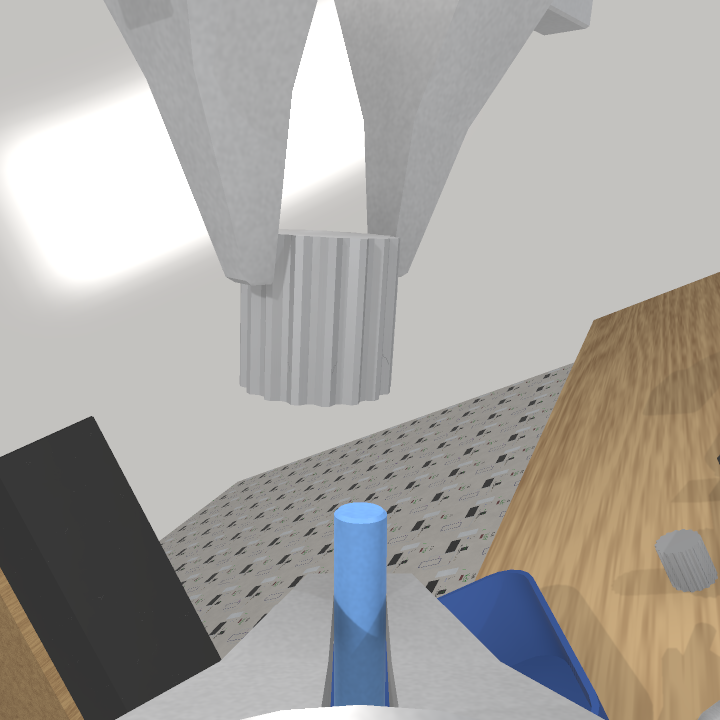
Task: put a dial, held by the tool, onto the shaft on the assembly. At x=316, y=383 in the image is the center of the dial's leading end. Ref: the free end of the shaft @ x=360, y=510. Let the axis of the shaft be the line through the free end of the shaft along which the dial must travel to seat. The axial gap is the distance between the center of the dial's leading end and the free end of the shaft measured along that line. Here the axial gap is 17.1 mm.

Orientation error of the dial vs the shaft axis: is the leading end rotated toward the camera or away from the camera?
away
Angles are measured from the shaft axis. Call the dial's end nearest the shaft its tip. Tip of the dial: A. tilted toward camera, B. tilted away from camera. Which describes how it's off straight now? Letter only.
B
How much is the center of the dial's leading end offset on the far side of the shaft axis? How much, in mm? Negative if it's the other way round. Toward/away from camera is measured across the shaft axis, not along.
7
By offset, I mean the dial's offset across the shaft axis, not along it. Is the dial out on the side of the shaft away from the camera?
Yes
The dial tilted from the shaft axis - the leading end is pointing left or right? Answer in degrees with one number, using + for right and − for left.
-3
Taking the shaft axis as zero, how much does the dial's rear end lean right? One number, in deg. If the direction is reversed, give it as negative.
3
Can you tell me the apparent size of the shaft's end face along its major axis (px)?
45 px
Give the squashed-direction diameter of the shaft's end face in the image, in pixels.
16 px
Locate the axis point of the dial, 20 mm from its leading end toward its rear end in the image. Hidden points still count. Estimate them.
x=321, y=247
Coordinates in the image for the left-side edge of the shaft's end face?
x=337, y=510
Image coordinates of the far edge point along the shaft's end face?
x=359, y=502
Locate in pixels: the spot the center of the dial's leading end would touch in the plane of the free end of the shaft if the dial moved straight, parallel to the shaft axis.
x=316, y=494
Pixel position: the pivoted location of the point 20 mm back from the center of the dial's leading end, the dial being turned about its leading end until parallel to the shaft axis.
x=315, y=247
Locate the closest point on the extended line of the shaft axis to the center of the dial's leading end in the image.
x=361, y=391
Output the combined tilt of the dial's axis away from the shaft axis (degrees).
7 degrees
